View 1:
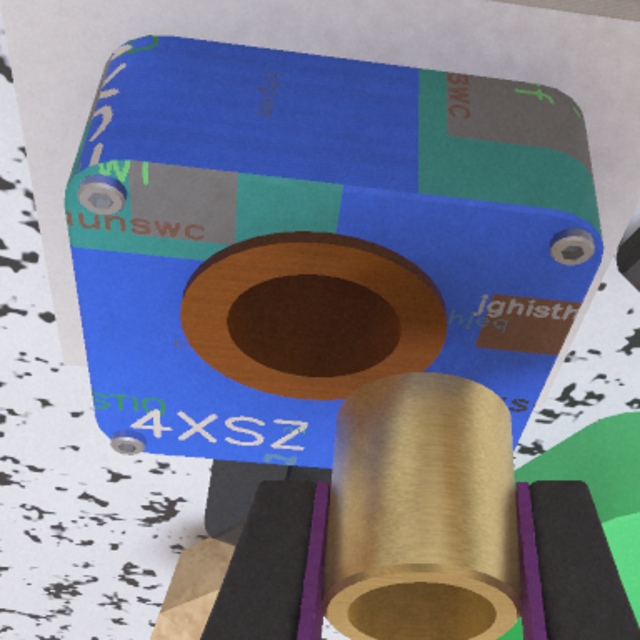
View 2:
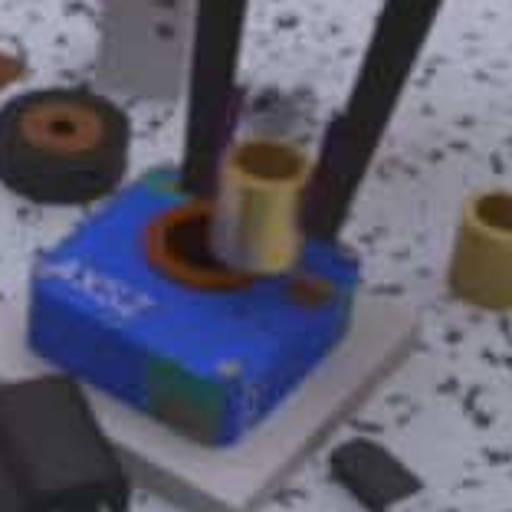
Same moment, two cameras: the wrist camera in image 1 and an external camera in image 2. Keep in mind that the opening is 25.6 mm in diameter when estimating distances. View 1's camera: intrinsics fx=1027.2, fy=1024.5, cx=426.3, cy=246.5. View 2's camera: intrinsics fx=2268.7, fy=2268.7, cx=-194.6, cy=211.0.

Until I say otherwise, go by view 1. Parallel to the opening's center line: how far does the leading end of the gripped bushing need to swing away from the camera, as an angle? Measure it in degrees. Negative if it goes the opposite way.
-2.8

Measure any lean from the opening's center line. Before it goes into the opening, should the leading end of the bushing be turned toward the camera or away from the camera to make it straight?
toward

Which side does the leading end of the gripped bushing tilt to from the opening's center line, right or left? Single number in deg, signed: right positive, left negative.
0.6

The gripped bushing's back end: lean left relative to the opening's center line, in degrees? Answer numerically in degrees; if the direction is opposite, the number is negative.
0.6

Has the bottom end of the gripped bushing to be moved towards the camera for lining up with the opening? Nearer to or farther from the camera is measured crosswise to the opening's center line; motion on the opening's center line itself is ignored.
Yes

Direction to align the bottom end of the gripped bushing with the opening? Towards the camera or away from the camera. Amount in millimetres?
Towards, 6.5 mm

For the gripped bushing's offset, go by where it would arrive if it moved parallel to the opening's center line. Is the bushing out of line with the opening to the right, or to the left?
right

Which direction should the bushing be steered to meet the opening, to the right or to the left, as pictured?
It should be steered to the left.
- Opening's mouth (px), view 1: (314, 329)
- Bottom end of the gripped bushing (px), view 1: (423, 424)
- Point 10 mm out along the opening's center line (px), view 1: (309, 386)
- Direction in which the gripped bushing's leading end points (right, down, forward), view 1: [0.01, -0.72, 0.69]
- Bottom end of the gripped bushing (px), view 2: (254, 244)
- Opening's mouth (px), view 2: (208, 242)
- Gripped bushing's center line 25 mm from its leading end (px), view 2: (266, 172)
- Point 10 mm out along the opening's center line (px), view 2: (211, 215)
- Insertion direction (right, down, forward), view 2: [0.01, 0.77, 0.64]
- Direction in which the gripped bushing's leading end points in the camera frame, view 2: [-0.01, 0.80, 0.60]
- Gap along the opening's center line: 11.6 mm
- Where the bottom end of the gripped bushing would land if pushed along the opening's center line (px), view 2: (249, 275)
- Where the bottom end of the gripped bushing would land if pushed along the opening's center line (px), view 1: (424, 358)
